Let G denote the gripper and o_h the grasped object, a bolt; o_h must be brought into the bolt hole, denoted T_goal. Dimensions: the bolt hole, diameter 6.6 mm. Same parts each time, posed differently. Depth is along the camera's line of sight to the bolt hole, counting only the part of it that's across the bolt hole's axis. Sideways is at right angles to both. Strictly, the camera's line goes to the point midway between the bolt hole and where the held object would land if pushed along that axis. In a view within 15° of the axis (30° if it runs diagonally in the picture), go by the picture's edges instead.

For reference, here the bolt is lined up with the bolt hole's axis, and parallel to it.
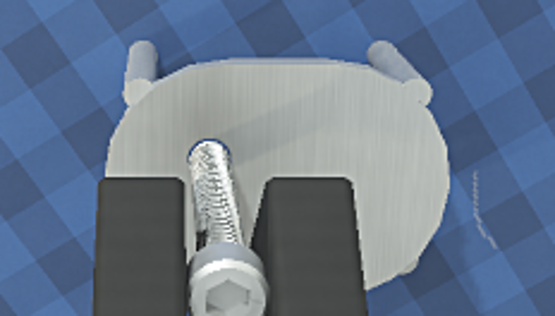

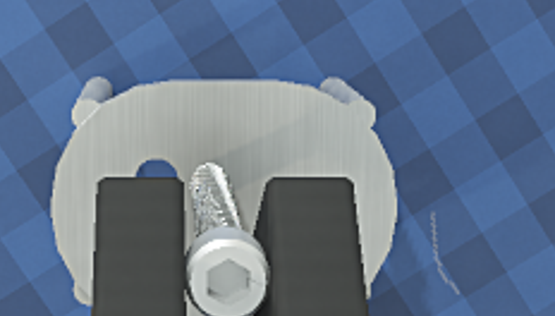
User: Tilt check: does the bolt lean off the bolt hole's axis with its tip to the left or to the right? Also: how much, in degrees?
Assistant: 0 degrees
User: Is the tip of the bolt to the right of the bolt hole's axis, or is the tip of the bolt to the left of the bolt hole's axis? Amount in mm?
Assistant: 8 mm right
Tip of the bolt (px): (210, 182)
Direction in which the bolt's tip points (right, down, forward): [0.00, -0.11, 0.99]

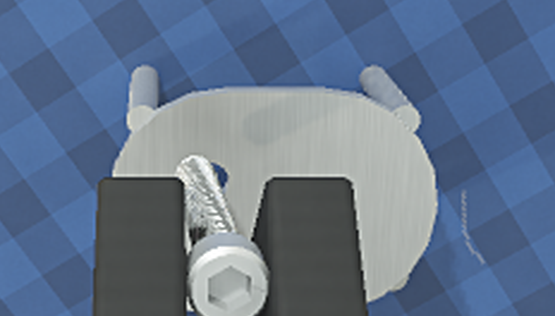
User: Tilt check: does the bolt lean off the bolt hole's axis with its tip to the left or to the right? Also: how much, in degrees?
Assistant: 4 degrees left
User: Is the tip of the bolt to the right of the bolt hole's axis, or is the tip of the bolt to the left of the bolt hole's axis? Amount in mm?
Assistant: 2 mm left
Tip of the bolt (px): (195, 174)
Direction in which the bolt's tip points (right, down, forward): [-0.06, -0.16, 0.98]

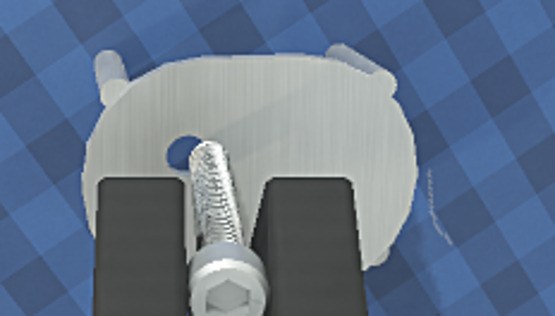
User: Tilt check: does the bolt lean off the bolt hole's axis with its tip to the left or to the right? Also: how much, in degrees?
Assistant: 8 degrees right
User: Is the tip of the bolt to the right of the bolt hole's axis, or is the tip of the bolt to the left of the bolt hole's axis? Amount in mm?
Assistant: 3 mm right
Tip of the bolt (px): (209, 159)
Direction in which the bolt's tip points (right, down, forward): [0.00, -0.26, 0.97]

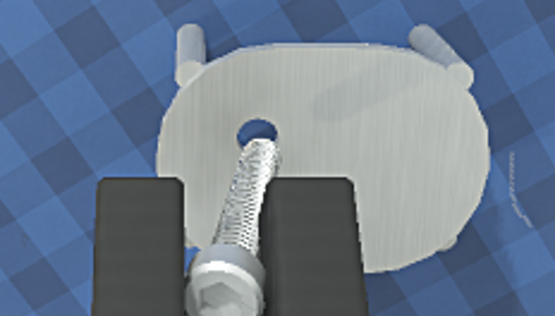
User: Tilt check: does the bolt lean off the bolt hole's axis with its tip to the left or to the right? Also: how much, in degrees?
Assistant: 11 degrees right
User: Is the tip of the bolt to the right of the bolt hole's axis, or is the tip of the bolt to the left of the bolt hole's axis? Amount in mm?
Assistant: 0 mm
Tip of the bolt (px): (262, 155)
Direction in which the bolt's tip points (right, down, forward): [0.22, -0.28, 0.94]

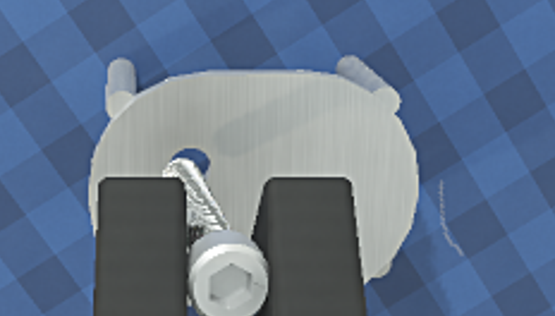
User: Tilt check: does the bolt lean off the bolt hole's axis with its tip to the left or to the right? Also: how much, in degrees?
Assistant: 4 degrees left
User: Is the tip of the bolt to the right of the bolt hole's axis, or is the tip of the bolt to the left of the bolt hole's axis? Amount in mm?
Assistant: 2 mm left
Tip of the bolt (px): (181, 176)
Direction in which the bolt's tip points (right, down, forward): [-0.12, -0.15, 0.98]

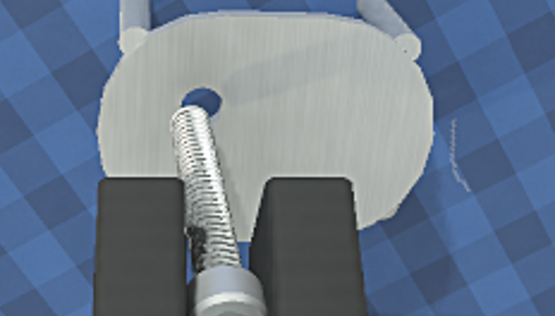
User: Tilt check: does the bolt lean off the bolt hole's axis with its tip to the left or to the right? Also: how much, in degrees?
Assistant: 1 degree left
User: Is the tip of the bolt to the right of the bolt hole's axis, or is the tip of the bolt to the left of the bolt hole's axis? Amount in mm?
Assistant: 2 mm left
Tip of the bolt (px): (190, 121)
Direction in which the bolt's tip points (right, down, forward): [-0.08, -0.49, 0.87]

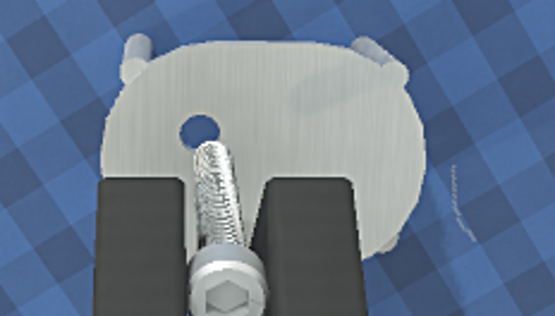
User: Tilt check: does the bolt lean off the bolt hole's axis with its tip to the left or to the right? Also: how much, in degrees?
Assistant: 2 degrees right
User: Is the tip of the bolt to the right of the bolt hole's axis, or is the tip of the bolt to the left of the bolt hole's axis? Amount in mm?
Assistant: 1 mm right
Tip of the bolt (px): (213, 158)
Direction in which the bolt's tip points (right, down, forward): [0.02, -0.26, 0.97]
